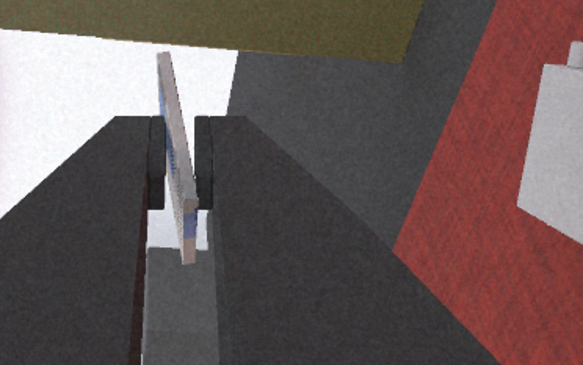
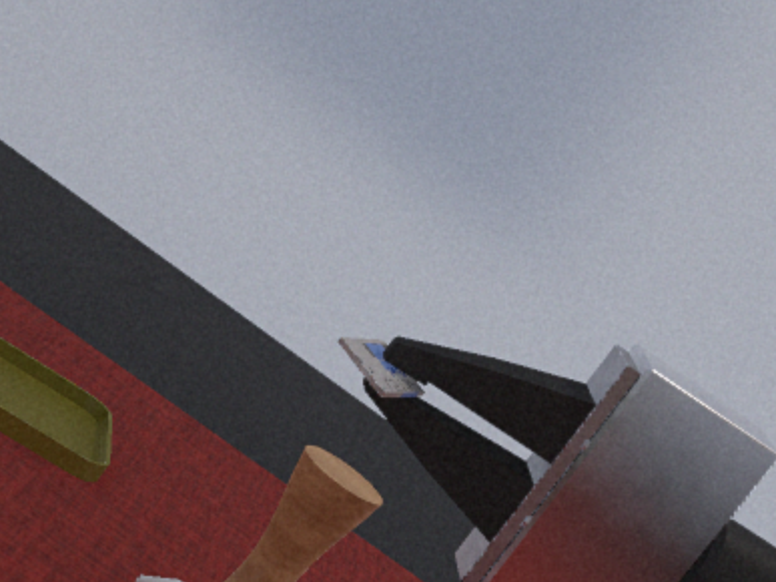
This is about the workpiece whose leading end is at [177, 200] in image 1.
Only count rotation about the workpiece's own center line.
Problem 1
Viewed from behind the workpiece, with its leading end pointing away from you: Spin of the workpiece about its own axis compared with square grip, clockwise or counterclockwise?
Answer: Counterclockwise

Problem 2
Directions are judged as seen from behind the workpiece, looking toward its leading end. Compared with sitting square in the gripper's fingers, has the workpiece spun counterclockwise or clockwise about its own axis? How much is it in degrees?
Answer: Counterclockwise, 10 degrees

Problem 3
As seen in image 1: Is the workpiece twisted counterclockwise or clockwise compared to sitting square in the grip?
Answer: Counterclockwise

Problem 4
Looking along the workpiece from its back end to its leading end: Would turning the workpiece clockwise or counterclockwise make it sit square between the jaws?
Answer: Clockwise

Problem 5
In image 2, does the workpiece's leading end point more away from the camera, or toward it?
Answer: Toward
